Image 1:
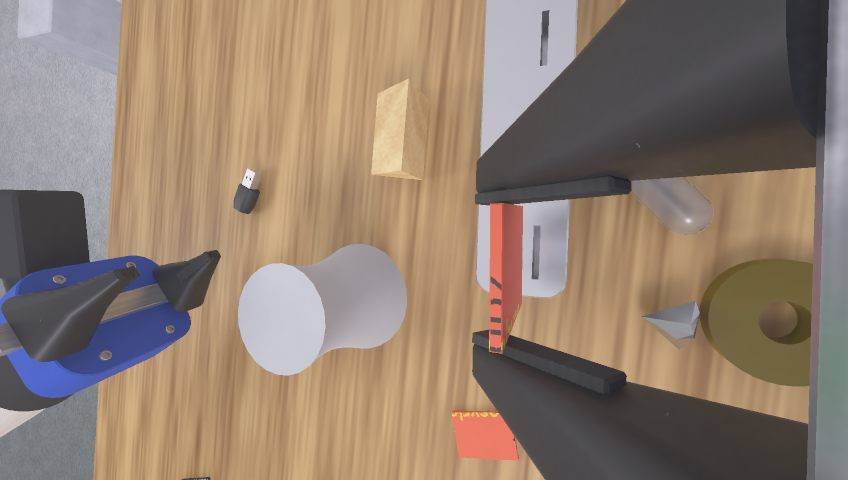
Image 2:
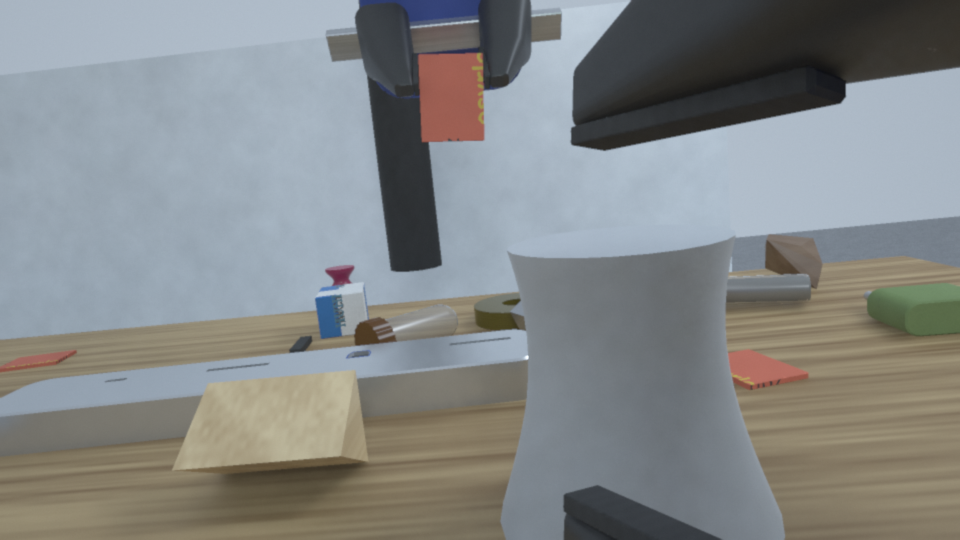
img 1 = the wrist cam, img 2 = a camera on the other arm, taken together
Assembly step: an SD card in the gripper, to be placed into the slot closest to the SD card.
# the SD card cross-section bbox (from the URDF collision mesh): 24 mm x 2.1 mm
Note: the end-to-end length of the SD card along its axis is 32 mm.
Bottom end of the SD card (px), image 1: (518, 255)
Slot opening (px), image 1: (536, 252)
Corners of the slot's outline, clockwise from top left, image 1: (533, 225), (540, 225), (538, 279), (531, 279)
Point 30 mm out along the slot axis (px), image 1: (531, 255)
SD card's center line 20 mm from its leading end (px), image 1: (506, 267)
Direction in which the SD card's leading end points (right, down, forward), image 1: [0.36, -0.08, 0.93]
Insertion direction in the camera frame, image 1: [0.36, 0.00, 0.93]
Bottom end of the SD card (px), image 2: (453, 141)
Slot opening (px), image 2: (480, 341)
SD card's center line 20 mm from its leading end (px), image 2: (451, 87)
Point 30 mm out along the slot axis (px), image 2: (472, 268)
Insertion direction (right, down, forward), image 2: [0.10, 0.98, 0.16]
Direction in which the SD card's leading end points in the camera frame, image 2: [0.03, 0.99, 0.16]
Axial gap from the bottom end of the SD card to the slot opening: 80 mm
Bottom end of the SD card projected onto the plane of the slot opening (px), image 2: (474, 341)
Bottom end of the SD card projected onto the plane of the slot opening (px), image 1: (536, 247)
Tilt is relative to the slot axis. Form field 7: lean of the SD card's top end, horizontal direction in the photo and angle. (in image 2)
Right, 4°
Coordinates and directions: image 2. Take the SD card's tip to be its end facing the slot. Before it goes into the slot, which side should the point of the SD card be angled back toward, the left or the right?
It should be angled back toward the right.
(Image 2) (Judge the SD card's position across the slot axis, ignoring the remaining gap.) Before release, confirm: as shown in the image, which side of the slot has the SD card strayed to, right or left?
Left
